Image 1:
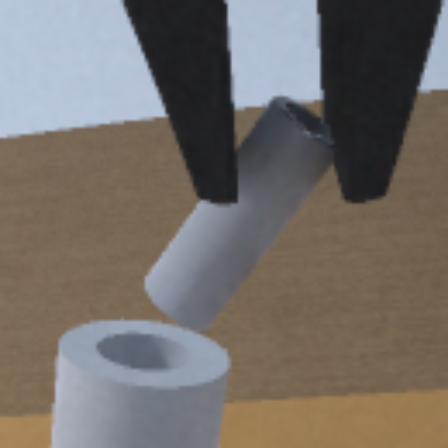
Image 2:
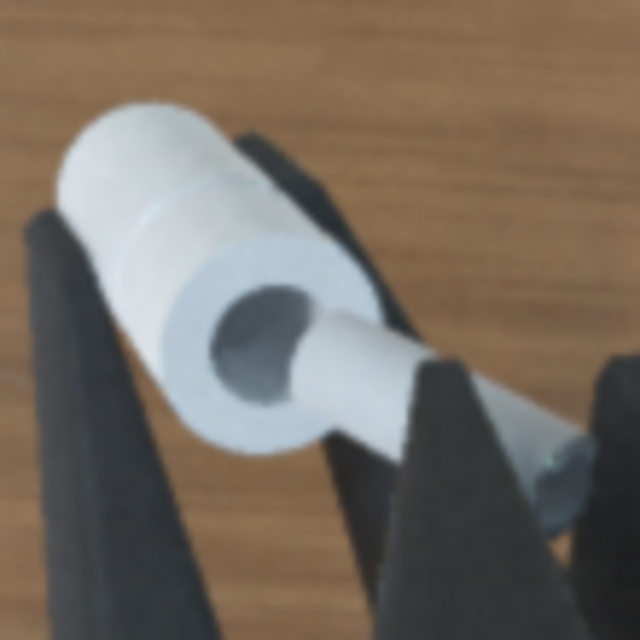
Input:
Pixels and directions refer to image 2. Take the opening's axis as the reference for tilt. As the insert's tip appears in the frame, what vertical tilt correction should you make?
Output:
Tip tilted down
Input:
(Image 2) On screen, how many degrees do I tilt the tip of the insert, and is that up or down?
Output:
6°, down
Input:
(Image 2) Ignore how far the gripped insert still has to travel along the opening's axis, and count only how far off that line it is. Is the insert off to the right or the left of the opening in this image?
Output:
The right
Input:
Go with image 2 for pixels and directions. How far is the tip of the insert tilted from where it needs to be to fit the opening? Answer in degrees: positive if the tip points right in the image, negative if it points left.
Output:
-28°
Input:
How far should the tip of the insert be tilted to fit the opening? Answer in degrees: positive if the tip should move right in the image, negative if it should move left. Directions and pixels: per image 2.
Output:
+28°
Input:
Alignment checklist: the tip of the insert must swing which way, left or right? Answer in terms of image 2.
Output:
right
